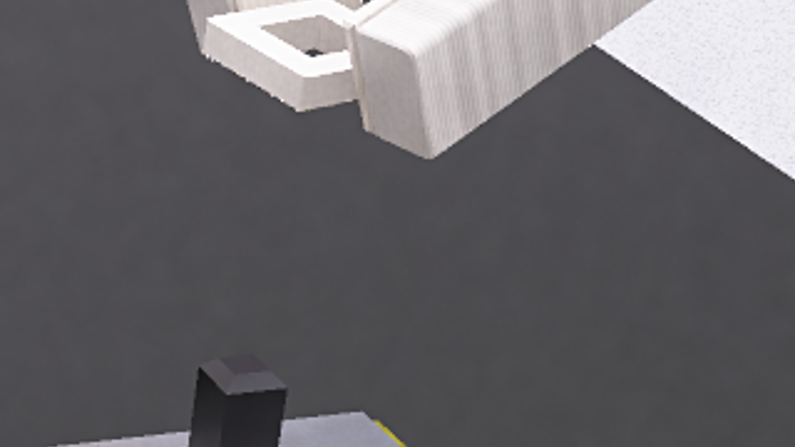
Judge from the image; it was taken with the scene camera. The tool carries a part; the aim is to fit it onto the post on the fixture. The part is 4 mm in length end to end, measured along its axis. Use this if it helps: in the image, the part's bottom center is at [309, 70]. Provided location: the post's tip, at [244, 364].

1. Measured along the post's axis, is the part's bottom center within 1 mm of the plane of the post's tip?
No

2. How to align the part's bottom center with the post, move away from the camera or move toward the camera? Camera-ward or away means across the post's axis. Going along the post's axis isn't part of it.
Away

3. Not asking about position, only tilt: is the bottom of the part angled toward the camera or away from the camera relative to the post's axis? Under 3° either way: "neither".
Away

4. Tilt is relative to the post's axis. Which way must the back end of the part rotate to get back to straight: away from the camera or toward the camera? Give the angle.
Away from the camera, 5°

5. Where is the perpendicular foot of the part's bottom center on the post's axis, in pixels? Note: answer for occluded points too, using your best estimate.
[289, 54]

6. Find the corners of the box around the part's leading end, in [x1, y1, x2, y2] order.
[199, 30, 421, 113]

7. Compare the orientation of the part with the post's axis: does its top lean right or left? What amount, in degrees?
2° right

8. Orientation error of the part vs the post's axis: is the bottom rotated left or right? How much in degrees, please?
2° left

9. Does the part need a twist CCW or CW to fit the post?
It needs a 13° twist CW.

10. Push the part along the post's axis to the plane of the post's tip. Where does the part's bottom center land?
[262, 383]
